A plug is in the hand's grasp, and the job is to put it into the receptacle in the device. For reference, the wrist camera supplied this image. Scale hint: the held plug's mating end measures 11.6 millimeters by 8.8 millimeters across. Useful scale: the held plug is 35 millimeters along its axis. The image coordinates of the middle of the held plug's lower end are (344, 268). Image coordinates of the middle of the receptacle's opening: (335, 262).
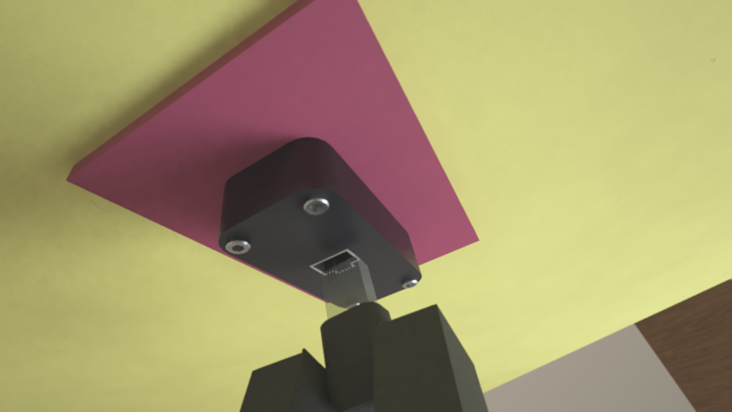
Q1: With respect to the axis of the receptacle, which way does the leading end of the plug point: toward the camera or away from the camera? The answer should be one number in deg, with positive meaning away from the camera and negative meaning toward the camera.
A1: 6
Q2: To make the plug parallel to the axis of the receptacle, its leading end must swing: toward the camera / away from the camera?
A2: Toward
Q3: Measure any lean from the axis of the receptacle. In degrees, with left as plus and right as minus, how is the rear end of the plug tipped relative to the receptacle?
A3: -2°
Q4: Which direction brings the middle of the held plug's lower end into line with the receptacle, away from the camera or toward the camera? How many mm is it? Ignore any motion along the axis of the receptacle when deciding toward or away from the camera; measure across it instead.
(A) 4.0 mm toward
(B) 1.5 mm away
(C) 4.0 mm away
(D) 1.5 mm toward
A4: C
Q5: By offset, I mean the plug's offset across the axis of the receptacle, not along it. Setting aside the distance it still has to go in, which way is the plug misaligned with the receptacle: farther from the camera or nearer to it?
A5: Nearer
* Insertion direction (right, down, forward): [-0.19, -0.77, 0.62]
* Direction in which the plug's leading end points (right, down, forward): [-0.22, -0.69, 0.69]
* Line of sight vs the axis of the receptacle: 61°
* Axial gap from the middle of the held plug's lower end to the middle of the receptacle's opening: 4.6 mm
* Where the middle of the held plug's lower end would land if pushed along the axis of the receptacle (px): (341, 254)
